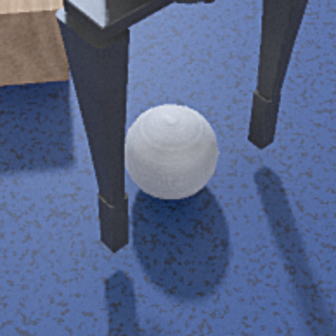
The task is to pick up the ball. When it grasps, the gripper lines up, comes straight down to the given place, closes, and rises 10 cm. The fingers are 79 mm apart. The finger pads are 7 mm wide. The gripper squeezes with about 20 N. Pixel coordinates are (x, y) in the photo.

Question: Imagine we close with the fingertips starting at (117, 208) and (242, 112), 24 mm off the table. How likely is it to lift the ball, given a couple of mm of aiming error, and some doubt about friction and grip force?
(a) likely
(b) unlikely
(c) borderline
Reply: a
